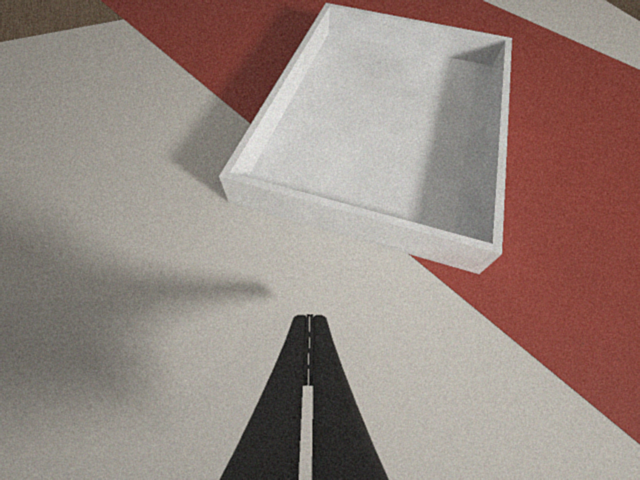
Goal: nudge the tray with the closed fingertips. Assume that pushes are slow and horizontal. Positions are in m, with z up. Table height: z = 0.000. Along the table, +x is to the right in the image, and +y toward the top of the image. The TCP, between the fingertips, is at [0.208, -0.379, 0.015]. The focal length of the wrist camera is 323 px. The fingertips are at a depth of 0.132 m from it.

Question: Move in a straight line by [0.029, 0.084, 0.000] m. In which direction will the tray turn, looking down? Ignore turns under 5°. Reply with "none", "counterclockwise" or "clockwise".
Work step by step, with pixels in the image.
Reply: The push goes from [309, 318] to [365, 164].
In the image, it goes mostly up.
The center of mass is at [385, 117]. Projected to the push's height, it's at [388, 105].
The push's line passes through the center of mass.
Pushing up, through the center of mass, slides it with almost no turn.
Answer: none
